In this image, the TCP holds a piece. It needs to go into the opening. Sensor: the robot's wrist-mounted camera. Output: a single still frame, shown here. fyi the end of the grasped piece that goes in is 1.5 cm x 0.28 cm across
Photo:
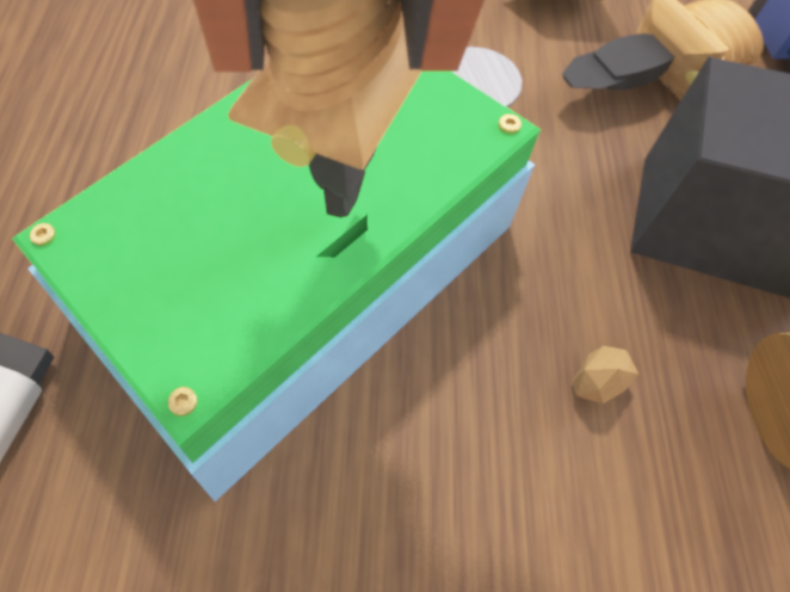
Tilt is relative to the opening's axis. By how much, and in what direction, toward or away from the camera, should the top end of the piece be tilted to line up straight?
2° away from the camera

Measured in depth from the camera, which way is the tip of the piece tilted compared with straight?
Away from the camera

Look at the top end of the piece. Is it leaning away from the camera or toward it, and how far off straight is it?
Toward the camera, 2 degrees

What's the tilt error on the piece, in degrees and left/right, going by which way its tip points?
3° right

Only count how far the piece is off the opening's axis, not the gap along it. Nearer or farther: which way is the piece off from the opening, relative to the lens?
Farther

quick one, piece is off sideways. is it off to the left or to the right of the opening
to the right

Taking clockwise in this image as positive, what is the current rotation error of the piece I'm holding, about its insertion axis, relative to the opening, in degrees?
-19°
